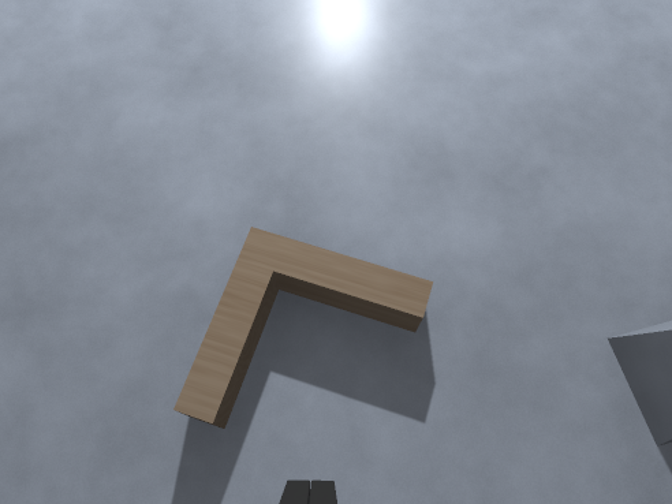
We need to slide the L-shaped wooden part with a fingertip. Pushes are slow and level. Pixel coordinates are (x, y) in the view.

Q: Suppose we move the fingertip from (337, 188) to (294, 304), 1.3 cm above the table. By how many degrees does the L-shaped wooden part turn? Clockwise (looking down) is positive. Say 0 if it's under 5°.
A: 0

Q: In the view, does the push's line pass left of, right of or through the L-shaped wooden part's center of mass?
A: Through it

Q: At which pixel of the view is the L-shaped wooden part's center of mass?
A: (289, 308)

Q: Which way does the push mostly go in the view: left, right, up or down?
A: down
